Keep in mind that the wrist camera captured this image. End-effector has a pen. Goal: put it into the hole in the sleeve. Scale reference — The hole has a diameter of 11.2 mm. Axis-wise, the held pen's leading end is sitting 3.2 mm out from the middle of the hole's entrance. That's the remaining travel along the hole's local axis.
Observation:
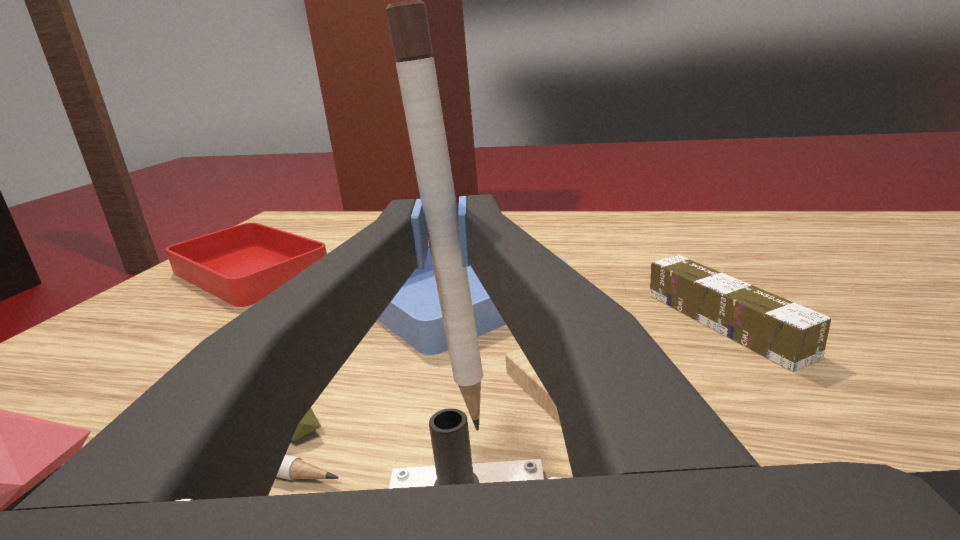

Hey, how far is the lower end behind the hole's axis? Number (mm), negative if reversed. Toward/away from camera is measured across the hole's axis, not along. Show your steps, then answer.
Lower end at x=477, y=429, hole at x=447, y=419
Gap along the axis ≈ 3.2 mm
Pushed straight in, it lands at x=478, y=436
Its miss has a component of 20.6 px toward the viewer
Scale that way ≈ 1.73 px/mm
Offset = 20.6 / 1.73 = 11.9 mm
So: -11.9
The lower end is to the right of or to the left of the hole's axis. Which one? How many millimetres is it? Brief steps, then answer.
Lower end at x=477, y=429, hole at x=447, y=419
Gap along the axis ≈ 3.2 mm
Pushed straight in, it lands at x=478, y=436
Its miss has a component of 28.2 px to the right
Scale that way ≈ 2.62 px/mm
Offset = 28.2 / 2.62 = 10.8 mm
So: 10.8 mm right
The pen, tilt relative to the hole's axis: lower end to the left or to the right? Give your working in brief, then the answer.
Lower end at x=477, y=429
50 mm back along its center line: x=457, y=311
If it were straight, that would be at x=465, y=310
The difference has a component of 7.9 px to the left
At about 3.0 px/mm, that's 7.9 / 3.0 = 2.6 mm
Its back end leans asin(2.6 / 50) = 3° that way, so its lower end points to the right
So: right
